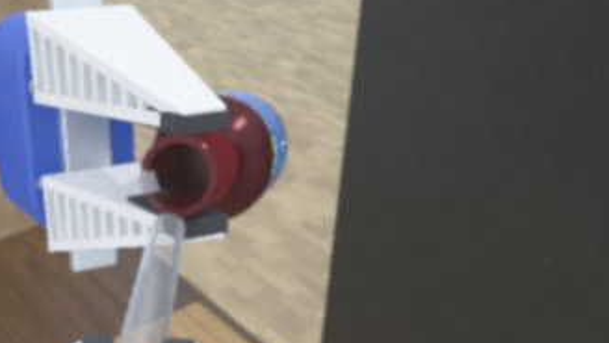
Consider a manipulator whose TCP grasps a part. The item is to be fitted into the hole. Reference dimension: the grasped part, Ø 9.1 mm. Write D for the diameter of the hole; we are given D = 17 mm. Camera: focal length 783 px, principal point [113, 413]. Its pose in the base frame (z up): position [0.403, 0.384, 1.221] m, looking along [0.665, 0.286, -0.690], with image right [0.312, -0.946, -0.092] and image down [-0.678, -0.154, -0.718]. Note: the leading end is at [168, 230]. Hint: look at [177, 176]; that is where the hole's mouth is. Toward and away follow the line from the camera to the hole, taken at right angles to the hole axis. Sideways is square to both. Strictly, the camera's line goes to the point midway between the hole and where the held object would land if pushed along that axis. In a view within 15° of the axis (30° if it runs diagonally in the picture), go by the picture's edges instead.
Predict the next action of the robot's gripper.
Swing the part's rear end 12 deg toward the top of the picture and 5 deg further from the camera, pivoting on its leading end. Shift the part 10.6 mm toward the top of the picture and 9.0 mm nearer to the camera. Then push it straight in.
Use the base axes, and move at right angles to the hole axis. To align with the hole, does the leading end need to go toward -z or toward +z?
+z
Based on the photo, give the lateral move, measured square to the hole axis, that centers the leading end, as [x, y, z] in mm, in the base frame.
[5.0, -1.5, 12.9]
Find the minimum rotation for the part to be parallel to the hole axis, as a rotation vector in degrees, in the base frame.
[-4, 7, -10]
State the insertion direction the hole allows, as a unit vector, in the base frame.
[0.93, 0.02, -0.36]
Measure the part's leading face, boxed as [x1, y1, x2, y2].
[151, 213, 185, 246]
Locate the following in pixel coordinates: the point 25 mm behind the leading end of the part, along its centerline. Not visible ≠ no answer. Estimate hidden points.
[161, 261]
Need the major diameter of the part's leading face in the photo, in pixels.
34
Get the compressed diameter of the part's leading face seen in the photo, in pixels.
33
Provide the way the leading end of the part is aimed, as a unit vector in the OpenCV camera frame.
[0.13, -0.51, 0.85]
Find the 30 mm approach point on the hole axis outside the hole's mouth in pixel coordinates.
[147, 191]
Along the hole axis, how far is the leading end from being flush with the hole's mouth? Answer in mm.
Can't tell exactly when looking along the axis: about 0 to 9 mm. A side view would help.
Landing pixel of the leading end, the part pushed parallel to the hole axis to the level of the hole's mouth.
[169, 229]
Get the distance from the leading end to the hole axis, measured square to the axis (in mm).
13.9
